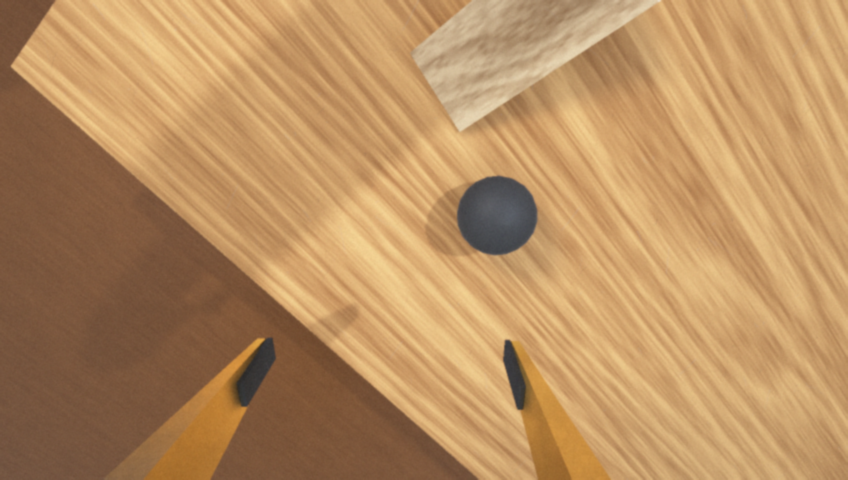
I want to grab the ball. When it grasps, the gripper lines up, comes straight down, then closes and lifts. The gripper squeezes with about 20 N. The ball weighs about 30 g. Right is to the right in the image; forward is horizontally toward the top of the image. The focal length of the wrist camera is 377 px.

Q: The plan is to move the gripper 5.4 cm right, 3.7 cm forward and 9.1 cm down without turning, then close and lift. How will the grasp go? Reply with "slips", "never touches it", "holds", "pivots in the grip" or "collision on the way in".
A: slips
